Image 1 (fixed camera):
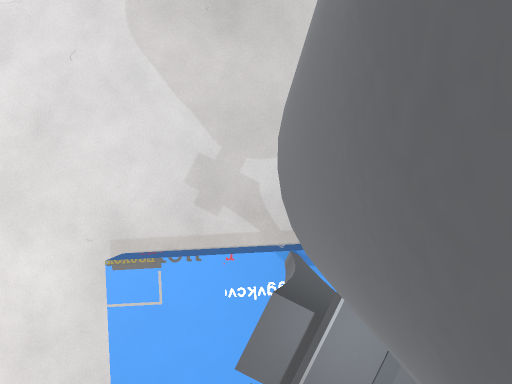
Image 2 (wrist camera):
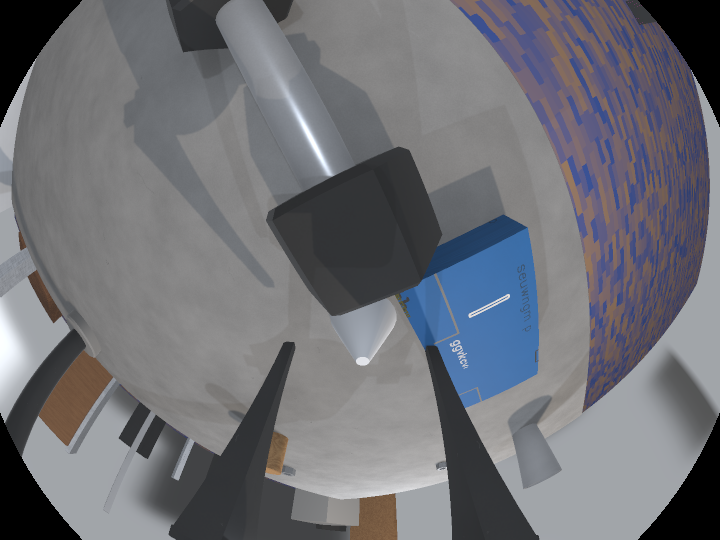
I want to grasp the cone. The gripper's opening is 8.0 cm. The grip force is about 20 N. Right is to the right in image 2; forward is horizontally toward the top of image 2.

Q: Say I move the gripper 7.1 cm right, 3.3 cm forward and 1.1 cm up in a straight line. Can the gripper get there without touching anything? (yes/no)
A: yes
